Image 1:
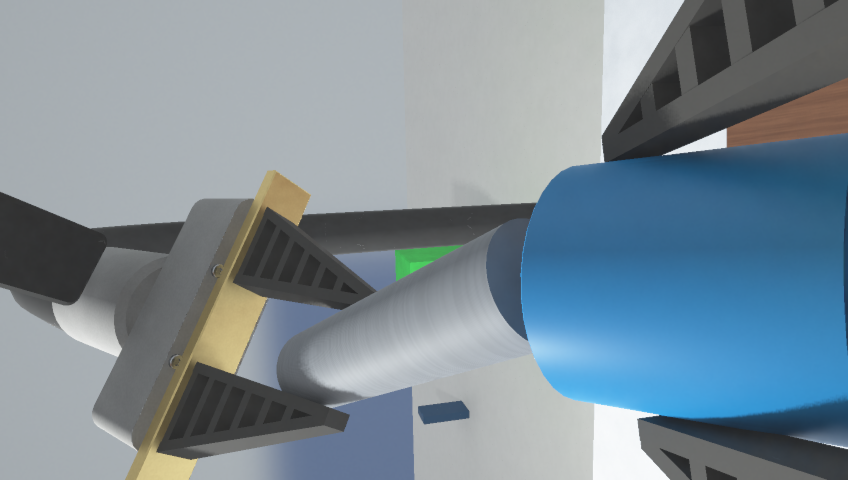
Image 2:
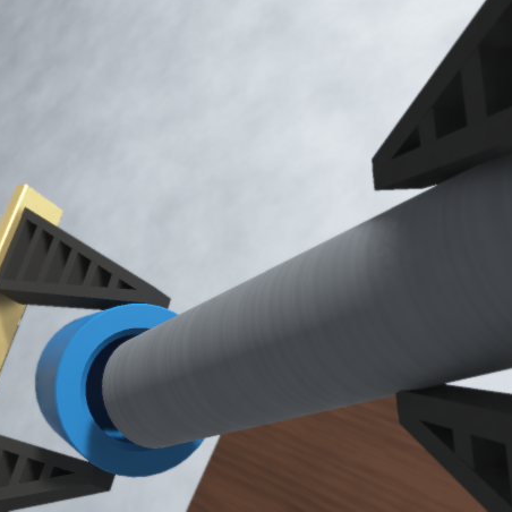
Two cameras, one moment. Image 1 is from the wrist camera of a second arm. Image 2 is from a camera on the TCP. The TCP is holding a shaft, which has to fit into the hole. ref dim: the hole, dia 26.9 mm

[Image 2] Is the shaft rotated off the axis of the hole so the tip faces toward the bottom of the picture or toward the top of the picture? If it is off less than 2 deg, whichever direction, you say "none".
Down
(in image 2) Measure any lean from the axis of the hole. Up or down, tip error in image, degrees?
Down 13°
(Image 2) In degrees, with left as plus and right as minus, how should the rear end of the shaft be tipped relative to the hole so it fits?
+16°
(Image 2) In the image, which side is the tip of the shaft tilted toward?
Left
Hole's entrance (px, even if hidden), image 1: (586, 281)
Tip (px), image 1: (538, 280)
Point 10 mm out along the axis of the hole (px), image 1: (539, 280)
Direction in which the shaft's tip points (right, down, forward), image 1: [0.56, -0.33, -0.76]
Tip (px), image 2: (152, 390)
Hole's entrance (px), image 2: (140, 388)
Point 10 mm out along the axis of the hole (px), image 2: (150, 390)
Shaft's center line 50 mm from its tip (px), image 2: (294, 339)
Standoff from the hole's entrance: 10.3 mm
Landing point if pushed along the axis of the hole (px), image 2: (141, 388)
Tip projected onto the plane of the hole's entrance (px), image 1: (586, 281)
